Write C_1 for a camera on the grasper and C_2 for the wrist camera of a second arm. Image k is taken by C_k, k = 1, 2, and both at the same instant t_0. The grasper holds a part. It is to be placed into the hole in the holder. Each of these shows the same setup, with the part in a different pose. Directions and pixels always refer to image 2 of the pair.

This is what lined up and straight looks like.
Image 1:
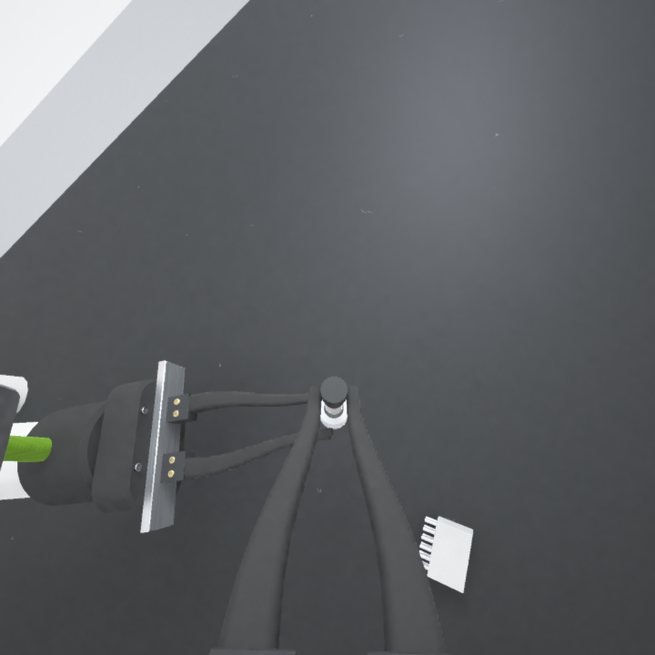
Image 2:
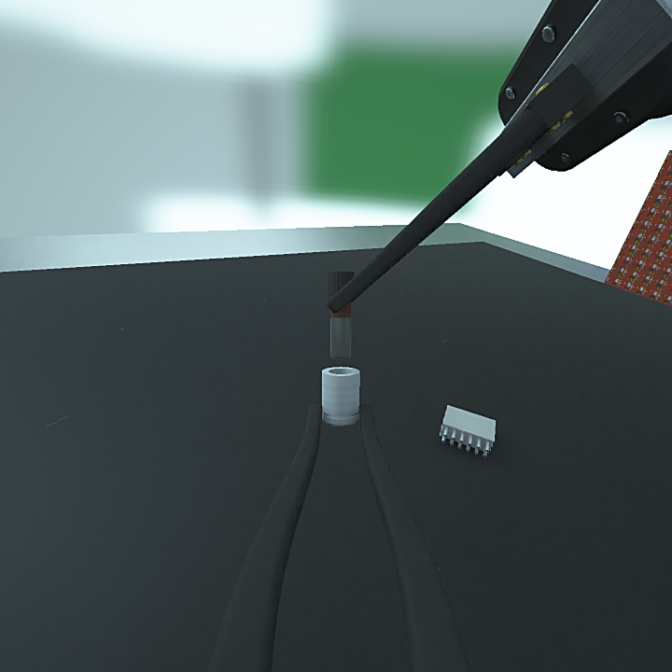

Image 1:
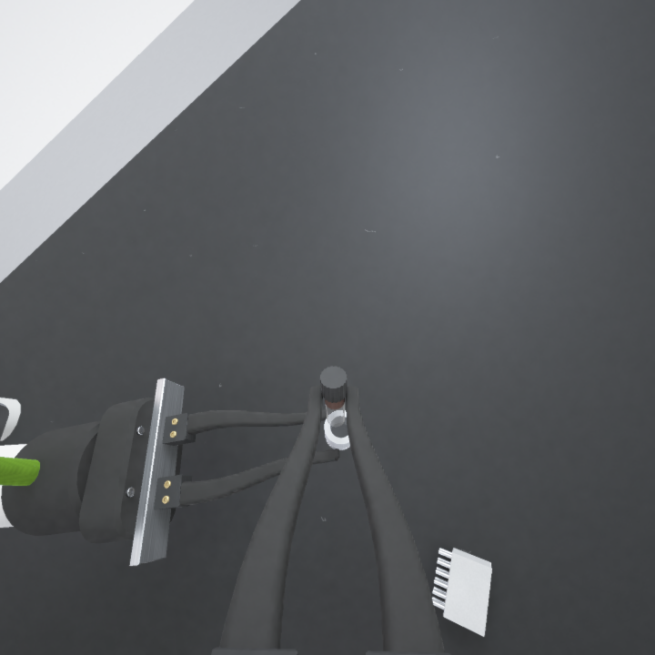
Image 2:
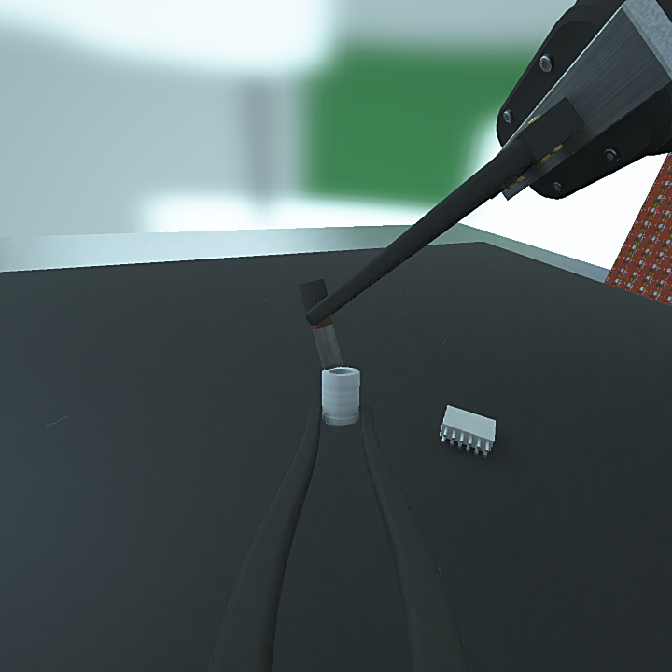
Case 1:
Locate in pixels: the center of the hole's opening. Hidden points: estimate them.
[340, 371]

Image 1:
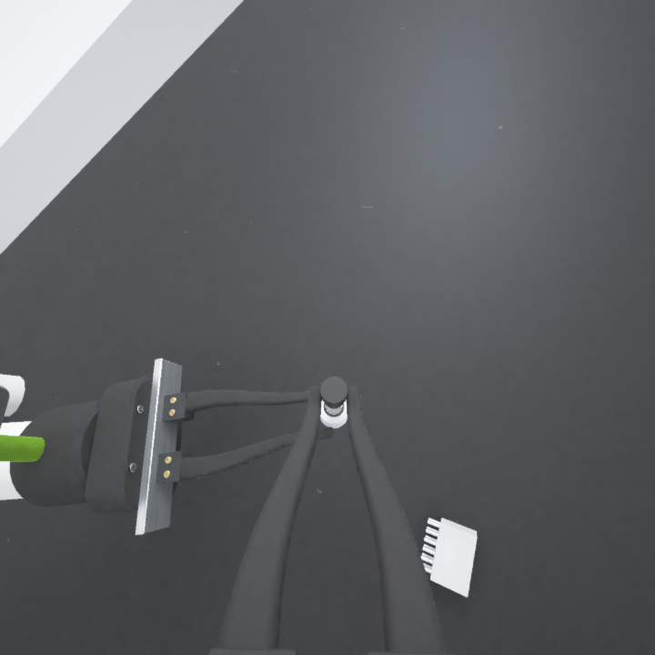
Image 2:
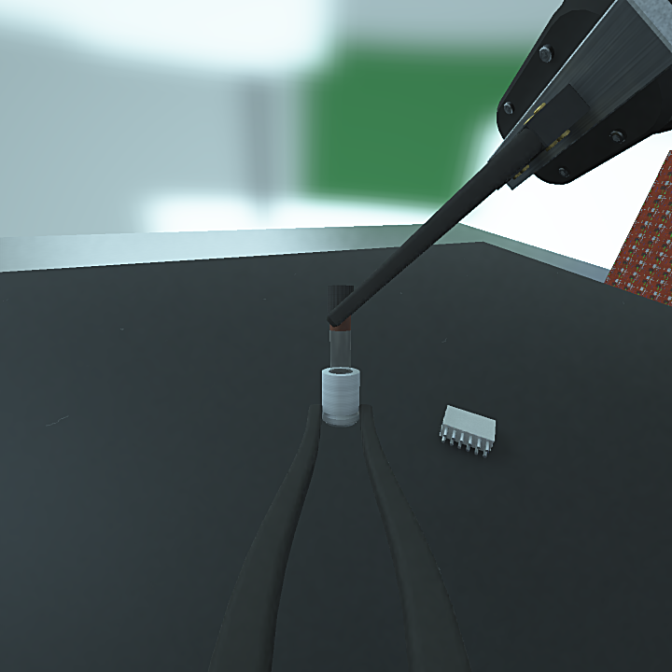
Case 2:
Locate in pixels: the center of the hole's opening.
[340, 371]
